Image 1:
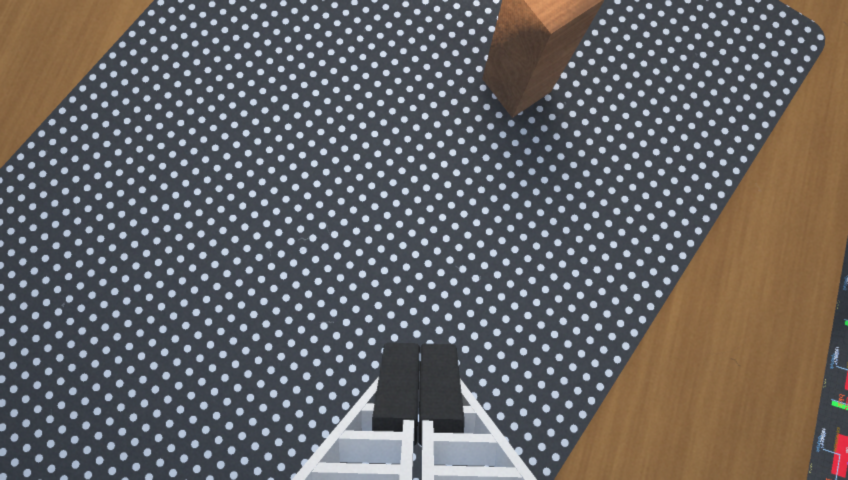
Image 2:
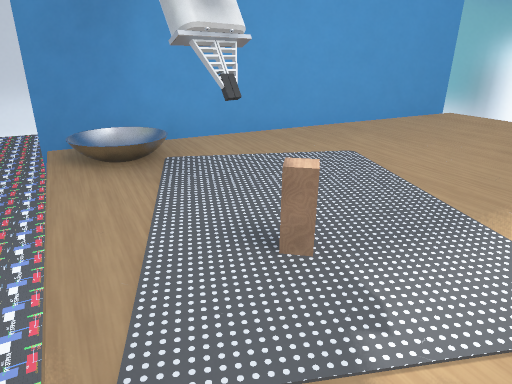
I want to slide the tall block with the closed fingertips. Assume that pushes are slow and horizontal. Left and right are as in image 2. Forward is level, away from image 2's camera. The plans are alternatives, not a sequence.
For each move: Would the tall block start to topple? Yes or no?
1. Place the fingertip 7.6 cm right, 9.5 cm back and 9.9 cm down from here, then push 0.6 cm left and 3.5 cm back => No
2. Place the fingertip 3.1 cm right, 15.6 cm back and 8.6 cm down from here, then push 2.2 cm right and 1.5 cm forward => No
